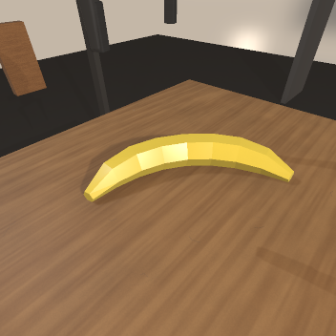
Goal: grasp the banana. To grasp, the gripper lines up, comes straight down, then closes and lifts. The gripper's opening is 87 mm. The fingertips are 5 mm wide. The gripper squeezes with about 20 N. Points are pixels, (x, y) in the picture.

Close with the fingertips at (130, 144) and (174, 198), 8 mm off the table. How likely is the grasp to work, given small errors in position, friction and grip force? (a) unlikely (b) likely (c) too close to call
b
